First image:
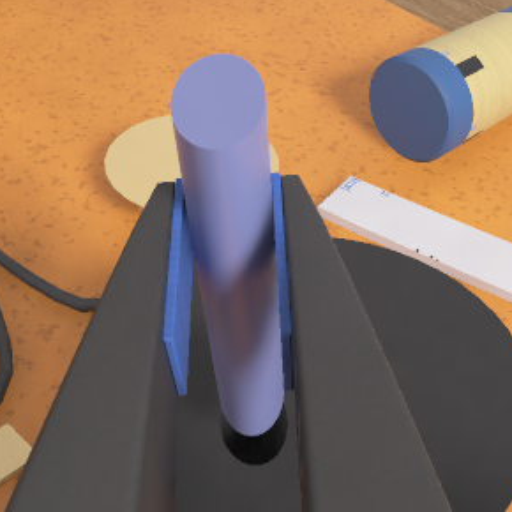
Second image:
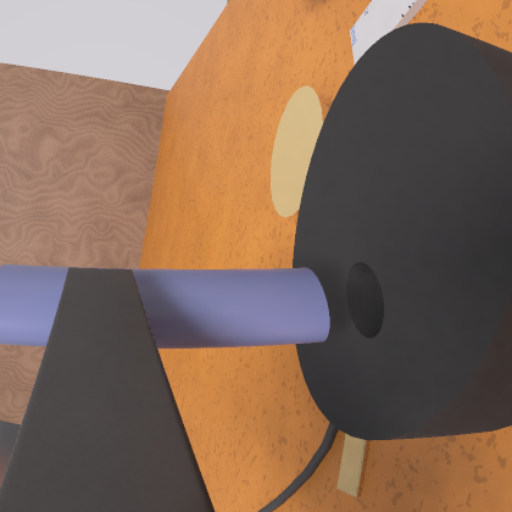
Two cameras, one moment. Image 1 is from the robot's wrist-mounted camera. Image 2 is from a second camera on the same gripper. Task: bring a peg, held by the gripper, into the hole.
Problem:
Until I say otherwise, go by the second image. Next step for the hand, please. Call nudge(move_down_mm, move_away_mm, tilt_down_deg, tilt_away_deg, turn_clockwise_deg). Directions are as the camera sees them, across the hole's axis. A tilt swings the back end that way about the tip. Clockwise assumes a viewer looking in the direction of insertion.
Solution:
nudge(-2.9, 1.0, -8, -1, 0)
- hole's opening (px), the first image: (253, 420)
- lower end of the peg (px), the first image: (251, 389)
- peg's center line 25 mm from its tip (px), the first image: (244, 328)
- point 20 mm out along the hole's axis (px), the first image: (258, 374)
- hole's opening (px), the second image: (364, 298)
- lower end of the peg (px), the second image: (312, 303)
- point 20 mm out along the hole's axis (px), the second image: (305, 292)
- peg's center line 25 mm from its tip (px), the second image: (228, 306)
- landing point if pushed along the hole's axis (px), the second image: (364, 308)
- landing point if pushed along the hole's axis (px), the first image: (247, 428)
